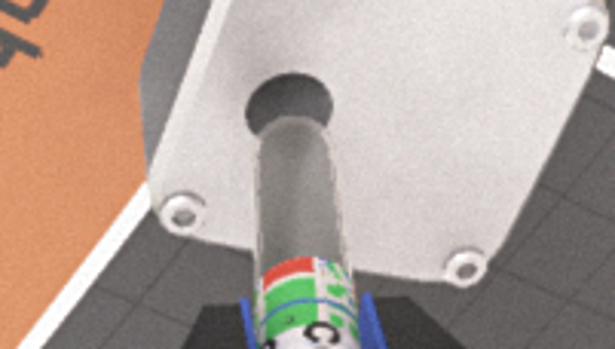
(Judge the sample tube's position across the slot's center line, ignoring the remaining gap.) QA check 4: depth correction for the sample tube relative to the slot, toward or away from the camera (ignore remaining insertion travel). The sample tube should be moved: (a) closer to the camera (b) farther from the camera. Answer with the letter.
a
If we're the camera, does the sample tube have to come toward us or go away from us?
toward us
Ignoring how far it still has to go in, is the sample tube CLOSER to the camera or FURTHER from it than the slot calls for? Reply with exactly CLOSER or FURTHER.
FURTHER
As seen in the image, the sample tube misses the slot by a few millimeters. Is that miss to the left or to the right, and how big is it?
To the left, 0.8 mm
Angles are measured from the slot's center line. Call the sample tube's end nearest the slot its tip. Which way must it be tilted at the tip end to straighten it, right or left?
left
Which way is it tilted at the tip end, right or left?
right
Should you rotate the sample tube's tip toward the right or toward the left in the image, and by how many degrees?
Toward the left, 5°
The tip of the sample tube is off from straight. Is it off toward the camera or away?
away
